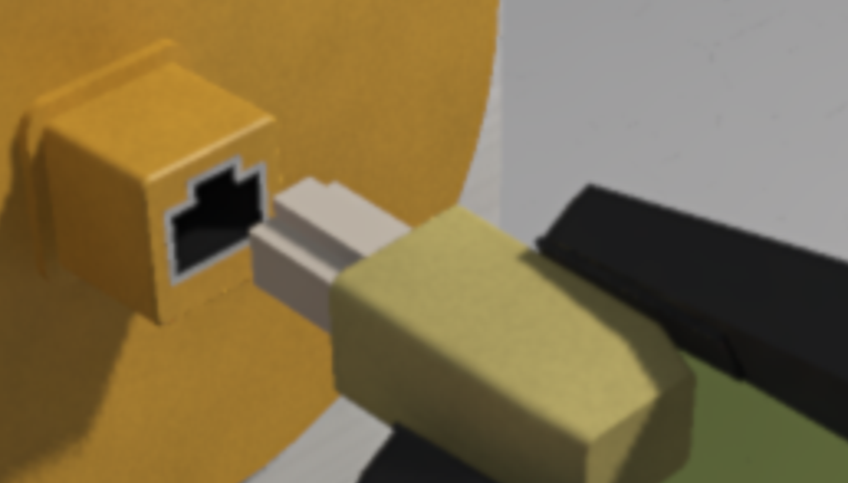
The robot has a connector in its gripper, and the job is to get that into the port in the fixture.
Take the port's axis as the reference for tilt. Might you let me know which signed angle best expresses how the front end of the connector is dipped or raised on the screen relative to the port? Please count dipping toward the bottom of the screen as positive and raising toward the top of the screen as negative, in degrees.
-2.4°
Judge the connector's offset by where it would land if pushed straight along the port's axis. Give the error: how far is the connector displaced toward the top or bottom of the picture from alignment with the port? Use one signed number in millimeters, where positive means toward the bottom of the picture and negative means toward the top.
-3.0 mm
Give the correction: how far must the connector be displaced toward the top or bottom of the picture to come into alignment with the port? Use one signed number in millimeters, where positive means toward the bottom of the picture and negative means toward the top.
+3.0 mm
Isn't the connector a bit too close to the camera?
Yes
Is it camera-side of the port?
Yes.
